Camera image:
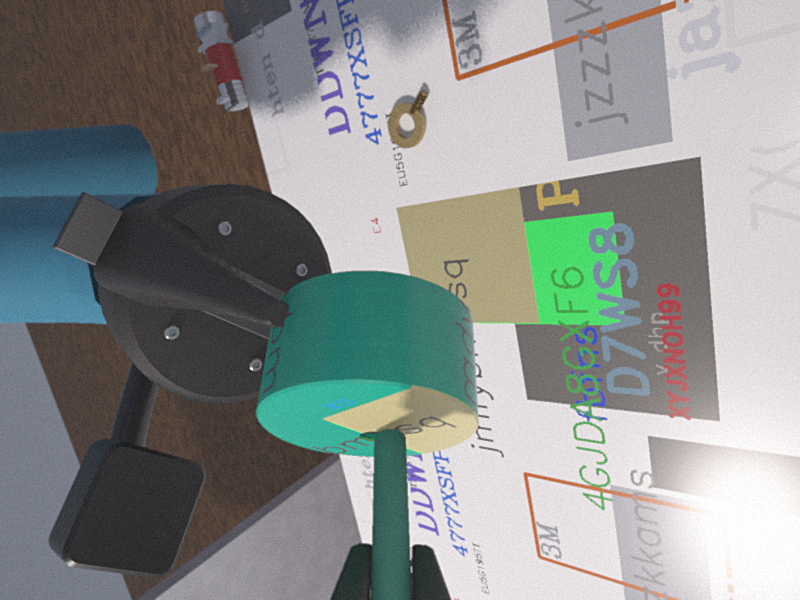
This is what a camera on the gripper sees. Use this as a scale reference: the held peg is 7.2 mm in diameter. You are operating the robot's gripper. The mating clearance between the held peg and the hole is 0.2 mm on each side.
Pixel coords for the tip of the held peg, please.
[389, 439]
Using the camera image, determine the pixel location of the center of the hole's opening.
[375, 436]
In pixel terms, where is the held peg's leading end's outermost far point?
[389, 449]
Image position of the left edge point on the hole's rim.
[359, 436]
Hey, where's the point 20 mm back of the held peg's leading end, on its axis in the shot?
[390, 522]
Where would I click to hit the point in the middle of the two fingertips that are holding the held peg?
[391, 553]
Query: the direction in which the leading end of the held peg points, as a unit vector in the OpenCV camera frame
[-0.01, -0.62, 0.78]
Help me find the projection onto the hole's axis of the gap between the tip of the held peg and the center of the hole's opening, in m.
0.0016
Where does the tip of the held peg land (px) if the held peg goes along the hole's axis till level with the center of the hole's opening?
[390, 432]
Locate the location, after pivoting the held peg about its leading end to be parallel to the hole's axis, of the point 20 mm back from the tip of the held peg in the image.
[386, 534]
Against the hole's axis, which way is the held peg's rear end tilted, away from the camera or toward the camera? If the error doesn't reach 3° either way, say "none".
toward
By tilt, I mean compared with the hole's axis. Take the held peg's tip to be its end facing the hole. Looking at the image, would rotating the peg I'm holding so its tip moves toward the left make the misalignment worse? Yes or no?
Yes
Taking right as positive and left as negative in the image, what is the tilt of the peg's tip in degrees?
-2°
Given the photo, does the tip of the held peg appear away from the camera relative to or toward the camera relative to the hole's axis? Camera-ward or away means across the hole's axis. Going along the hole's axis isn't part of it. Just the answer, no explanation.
toward
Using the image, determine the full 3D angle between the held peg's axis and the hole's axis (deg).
20
